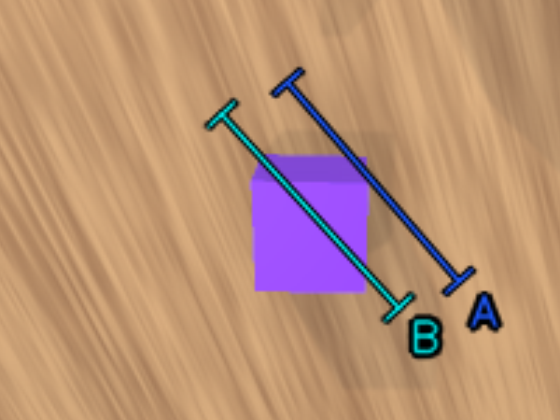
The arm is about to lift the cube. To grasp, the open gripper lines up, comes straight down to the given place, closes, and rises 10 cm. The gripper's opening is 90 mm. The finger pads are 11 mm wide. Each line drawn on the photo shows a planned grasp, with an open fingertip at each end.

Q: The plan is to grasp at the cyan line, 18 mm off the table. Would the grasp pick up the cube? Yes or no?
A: Yes
